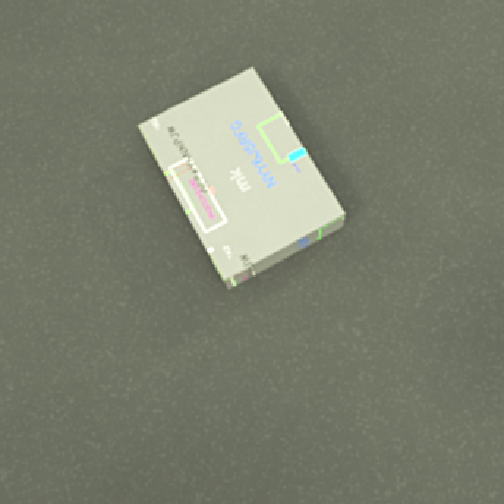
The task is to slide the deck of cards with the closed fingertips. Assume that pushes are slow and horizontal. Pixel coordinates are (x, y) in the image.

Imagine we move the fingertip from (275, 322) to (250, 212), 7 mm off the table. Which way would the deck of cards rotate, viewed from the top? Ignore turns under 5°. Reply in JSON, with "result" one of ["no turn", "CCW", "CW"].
{"result": "no turn"}
